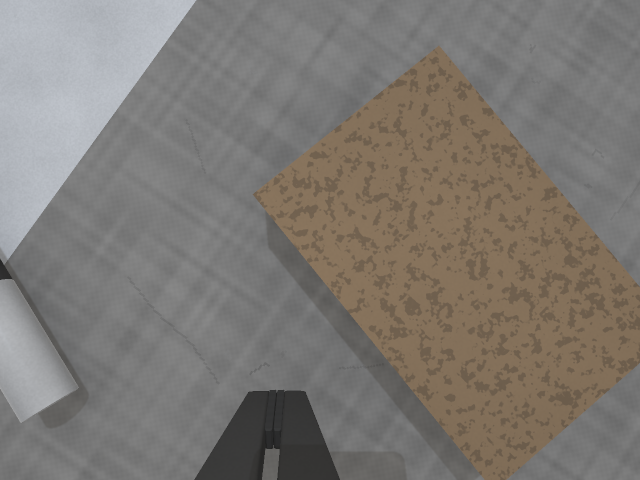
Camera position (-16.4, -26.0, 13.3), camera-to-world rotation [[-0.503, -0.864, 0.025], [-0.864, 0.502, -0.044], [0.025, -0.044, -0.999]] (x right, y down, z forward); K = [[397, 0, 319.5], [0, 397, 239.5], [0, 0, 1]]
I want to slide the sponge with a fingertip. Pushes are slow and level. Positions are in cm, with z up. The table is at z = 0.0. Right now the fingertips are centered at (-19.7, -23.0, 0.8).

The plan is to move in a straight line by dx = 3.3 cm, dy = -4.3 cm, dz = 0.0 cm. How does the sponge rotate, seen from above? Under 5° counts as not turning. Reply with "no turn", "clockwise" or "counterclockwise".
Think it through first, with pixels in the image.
The push goes from (277, 398) to (342, 237).
In the image, it goes mostly up.
The center of mass is at (447, 262). Projected to the push's height, it's at (441, 262).
The push's line passes left of the center of mass.
Pushing up, left of the center of mass, turns it clockwise.
Answer: clockwise
